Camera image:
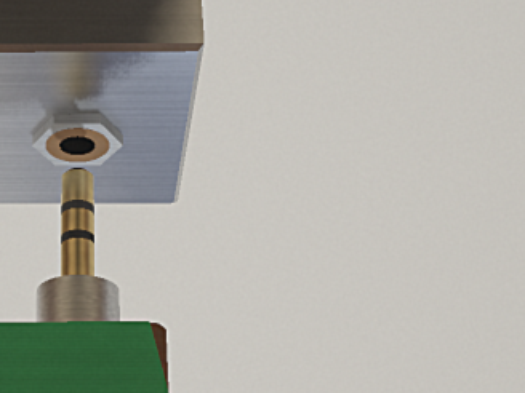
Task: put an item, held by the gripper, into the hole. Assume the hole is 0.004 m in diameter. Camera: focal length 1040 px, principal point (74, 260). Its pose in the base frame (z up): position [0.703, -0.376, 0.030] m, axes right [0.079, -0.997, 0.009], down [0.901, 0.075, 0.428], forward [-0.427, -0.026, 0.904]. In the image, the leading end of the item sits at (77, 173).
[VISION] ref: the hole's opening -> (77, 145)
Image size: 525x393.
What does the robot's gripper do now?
It's lined up and straight, so push it straight in.

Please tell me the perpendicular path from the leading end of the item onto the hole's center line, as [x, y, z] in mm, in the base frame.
[0.0, 0.0, 0.0]

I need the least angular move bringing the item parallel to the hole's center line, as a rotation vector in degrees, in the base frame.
[0, 0, 0]

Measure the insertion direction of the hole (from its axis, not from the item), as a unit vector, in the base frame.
[-1.00, -0.08, 0.00]

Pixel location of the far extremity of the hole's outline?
(77, 154)

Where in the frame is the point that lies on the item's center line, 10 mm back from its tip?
(77, 256)

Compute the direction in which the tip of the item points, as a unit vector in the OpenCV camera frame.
[0.00, -0.90, 0.43]

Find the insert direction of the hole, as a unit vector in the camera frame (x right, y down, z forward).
[0.00, -0.90, 0.43]

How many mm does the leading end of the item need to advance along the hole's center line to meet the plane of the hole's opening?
3.5 mm

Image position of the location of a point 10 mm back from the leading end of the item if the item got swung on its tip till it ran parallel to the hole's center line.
(77, 256)

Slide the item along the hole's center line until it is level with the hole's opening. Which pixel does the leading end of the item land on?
(77, 145)
